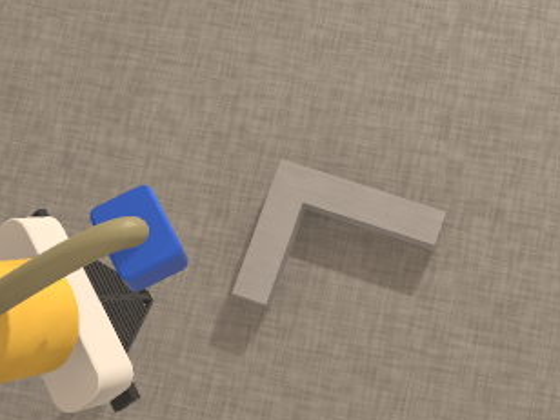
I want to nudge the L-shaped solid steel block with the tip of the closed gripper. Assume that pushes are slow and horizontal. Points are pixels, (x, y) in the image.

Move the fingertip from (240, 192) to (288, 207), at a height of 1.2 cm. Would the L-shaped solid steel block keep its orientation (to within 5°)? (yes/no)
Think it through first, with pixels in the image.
In the image, it goes mostly right.
The center of mass is at (324, 222).
The push's line passes through the center of mass.
Pushing right, through the center of mass, slides it with almost no turn.
Answer: yes
